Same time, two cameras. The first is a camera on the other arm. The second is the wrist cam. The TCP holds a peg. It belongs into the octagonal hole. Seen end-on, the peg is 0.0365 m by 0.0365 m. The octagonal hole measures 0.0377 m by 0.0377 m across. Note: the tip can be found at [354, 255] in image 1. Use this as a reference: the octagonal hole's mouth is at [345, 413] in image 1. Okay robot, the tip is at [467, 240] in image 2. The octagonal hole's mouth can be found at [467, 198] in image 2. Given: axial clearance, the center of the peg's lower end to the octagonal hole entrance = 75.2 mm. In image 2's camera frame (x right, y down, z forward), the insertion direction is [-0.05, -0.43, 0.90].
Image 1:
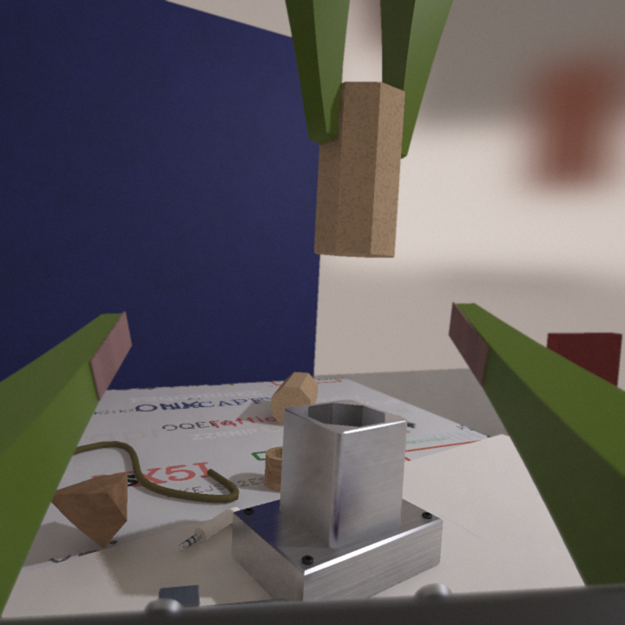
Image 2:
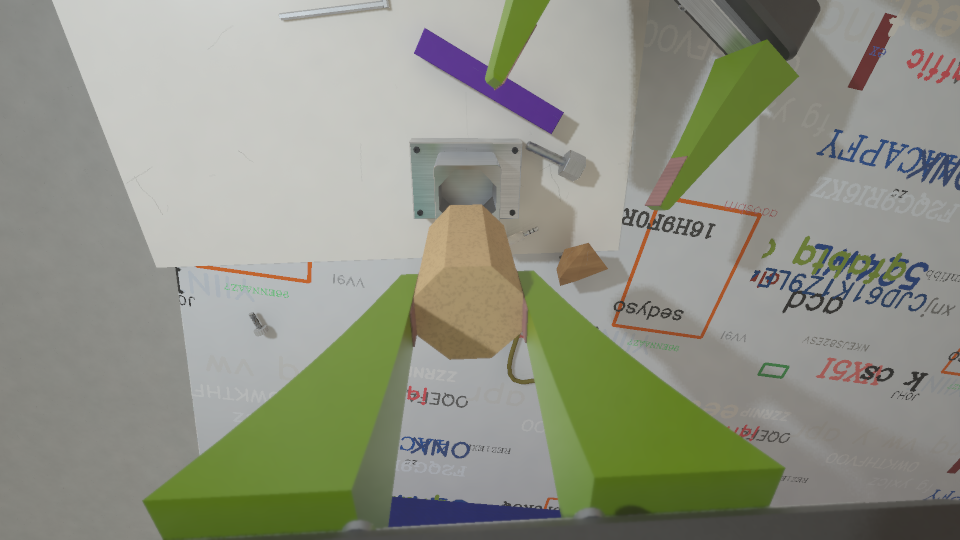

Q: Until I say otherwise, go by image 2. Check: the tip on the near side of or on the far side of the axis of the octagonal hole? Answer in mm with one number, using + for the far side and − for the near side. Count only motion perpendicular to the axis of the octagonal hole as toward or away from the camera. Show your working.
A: Image 2: tip at [467, 240], octagonal hole at [467, 198]
Image 1: tip at [354, 255], octagonal hole at [345, 413]
Let g be the gap along the axis, d the offset away from image 2's camera, and s the offset to the right in image 2
s ≈ -1.3 mm
In image 2 it looks 20.5 mm out along the axis: 0.26 g + 0.97 d + 0.01 s = 20.5
In image 1 it looks 72.9 mm out along the axis: 0.96 g + 0.19 d - 0.18 s = 72.9
Solving: g = 75.5 mm, d = 0.9 mm
Answer: 0.9
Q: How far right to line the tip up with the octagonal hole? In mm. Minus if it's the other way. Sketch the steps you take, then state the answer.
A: Tip at [467, 240], octagonal hole at [467, 198]
Gap along the axis ≈ 75.2 mm
Pushed straight in, it lands at [465, 200]
Its miss has a component of 1.9 px left
Scale that way ≈ 1.53 px/mm
Offset = 1.9 / 1.53 = 1.2 mm
Answer: 1.2
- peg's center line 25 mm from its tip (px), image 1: [357, 201]
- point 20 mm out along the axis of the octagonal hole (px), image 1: [347, 372]
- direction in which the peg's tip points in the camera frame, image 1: [-0.05, 1.00, 0.07]
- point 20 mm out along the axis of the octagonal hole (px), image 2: [468, 207]
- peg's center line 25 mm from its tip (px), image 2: [467, 260]
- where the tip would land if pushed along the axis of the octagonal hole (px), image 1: [345, 413]
